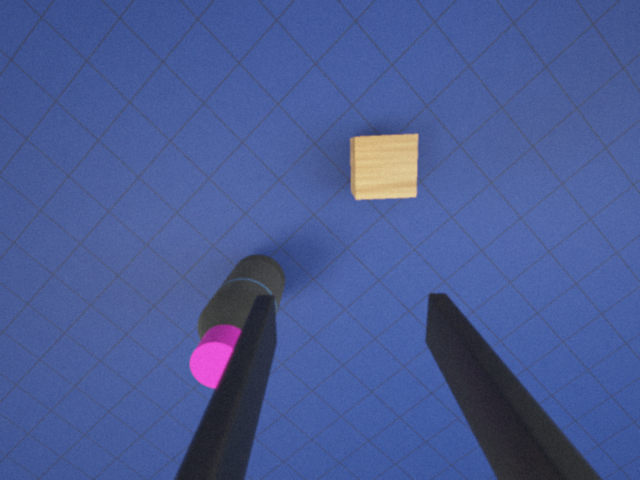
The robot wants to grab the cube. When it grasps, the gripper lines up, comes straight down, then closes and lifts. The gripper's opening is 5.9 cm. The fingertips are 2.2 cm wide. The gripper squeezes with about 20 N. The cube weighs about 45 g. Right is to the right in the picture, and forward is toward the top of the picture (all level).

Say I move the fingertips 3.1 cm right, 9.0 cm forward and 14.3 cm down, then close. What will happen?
The fingers miss it, and close on air.
